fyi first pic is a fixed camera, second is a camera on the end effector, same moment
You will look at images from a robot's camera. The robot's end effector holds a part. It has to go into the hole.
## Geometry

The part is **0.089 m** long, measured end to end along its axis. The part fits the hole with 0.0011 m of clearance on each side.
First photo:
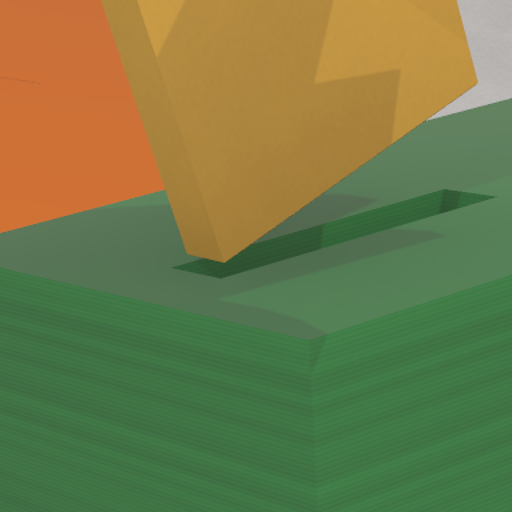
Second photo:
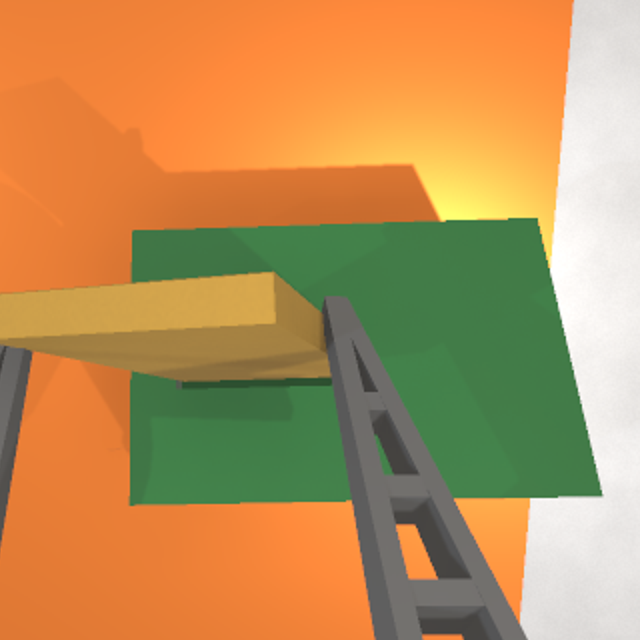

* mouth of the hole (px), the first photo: (338, 231)
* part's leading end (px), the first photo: (335, 168)
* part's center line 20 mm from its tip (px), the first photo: (292, 23)
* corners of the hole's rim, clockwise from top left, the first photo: (170, 267), (444, 189), (497, 196), (220, 278)
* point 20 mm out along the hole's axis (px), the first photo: (331, 73)
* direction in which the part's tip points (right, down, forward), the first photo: [0.36, 0.83, 0.43]
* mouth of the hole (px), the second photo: (267, 368)
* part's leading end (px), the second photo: (269, 364)
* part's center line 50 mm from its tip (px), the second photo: (205, 340)
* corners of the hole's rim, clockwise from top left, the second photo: (175, 353), (357, 348), (361, 384), (176, 389)
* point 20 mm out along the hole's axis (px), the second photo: (272, 359)
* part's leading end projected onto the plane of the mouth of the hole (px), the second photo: (267, 368)
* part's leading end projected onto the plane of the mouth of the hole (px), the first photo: (338, 231)

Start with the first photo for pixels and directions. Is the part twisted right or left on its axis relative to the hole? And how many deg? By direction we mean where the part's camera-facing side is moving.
left, 1 degree

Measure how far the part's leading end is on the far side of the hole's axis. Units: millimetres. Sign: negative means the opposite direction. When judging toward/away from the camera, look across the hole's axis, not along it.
0.2

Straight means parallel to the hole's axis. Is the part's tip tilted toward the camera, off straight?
No.

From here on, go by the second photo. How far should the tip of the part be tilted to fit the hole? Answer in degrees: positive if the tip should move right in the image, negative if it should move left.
-18°

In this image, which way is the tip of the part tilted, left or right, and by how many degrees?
Right, 18 degrees
